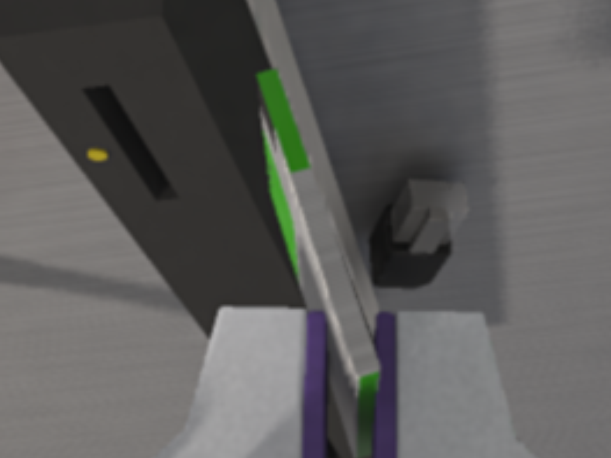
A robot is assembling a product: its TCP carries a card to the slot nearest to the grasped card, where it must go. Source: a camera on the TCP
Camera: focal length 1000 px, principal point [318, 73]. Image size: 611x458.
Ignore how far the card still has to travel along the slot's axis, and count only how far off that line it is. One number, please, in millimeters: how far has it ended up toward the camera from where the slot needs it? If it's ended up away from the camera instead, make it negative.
+5 mm

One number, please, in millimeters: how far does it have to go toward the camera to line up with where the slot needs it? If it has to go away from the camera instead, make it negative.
-5 mm

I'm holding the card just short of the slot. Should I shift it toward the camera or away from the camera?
I should shift it away from the camera.

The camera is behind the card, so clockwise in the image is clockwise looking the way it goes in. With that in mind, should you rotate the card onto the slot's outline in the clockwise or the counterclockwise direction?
Rotate it in the counterclockwise direction.

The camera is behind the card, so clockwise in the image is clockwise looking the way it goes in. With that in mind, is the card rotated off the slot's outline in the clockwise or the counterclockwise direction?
It's rotated off in the clockwise direction.

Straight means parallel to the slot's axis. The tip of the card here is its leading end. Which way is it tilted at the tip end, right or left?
left

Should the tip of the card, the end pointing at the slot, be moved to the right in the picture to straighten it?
Yes

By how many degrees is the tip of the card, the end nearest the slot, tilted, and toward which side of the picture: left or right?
15° to the left

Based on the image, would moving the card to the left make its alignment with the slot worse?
No

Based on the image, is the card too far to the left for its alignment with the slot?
No

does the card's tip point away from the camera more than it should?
yes

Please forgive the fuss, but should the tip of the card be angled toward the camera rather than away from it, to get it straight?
Yes
